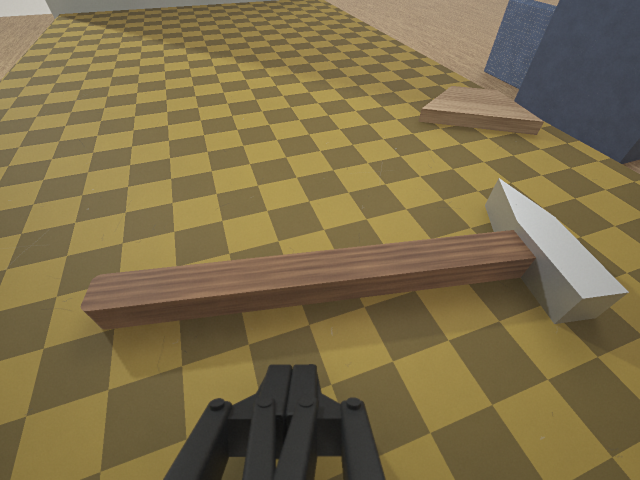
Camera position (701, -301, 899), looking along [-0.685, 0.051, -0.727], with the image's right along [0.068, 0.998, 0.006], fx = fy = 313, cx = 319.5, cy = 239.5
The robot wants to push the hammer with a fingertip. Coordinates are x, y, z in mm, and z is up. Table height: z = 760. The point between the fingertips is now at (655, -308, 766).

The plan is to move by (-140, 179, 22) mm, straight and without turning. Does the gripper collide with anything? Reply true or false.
true
